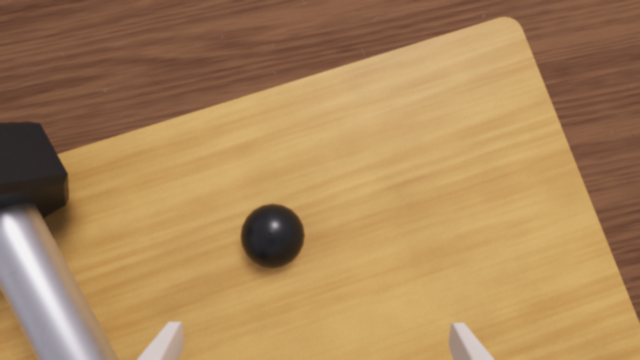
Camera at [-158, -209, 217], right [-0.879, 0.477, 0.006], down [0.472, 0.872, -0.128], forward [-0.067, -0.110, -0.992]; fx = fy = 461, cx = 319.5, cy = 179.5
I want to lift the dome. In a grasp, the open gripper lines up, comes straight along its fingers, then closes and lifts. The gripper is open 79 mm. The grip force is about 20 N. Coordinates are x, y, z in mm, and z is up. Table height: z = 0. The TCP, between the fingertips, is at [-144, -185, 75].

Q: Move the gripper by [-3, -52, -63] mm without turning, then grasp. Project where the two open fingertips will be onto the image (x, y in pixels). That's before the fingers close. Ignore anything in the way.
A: [177, 194] and [355, 195]

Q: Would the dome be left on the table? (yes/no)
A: yes
